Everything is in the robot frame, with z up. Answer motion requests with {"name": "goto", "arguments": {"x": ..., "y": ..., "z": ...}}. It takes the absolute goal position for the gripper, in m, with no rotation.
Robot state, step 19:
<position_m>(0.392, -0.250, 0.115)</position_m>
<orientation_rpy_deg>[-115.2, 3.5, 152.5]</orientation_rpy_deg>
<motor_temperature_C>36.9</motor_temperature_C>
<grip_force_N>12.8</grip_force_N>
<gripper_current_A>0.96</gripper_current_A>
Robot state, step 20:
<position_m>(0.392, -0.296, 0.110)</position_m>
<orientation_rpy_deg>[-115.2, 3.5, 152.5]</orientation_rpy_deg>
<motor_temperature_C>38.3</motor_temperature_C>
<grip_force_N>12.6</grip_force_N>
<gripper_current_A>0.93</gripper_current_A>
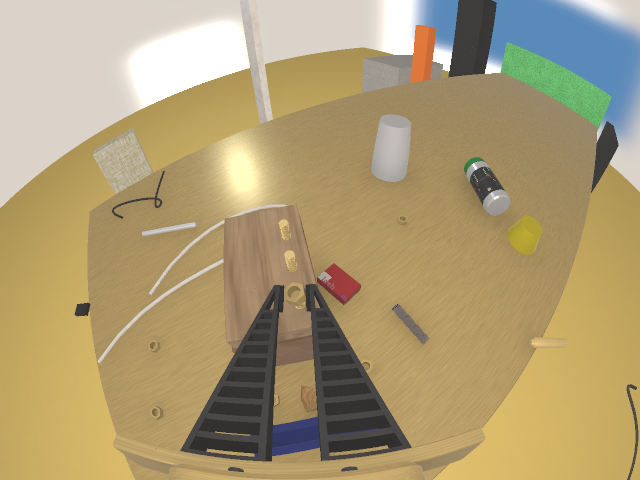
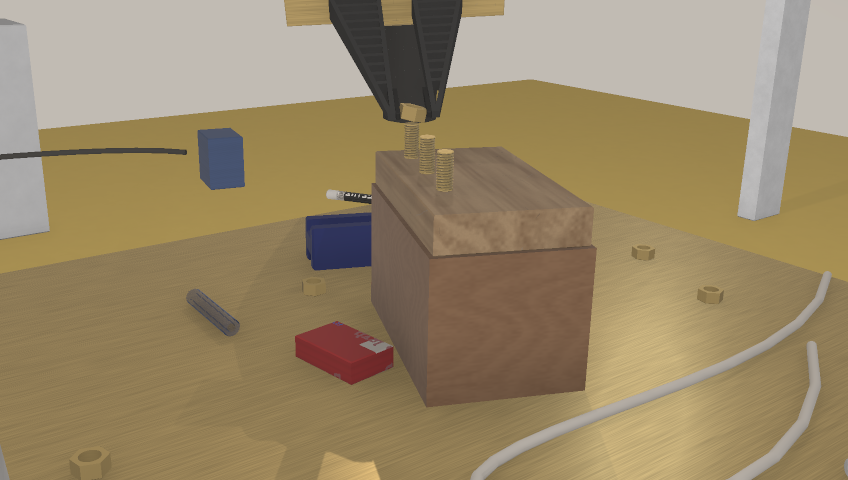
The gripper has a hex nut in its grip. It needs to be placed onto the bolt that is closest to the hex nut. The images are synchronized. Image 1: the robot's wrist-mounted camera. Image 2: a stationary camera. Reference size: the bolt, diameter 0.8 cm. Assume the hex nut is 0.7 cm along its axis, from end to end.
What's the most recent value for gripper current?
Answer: 0.93 A
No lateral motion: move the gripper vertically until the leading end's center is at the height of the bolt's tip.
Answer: {"name": "goto", "arguments": {"x": 0.392, "y": -0.296, "z": 0.108}}
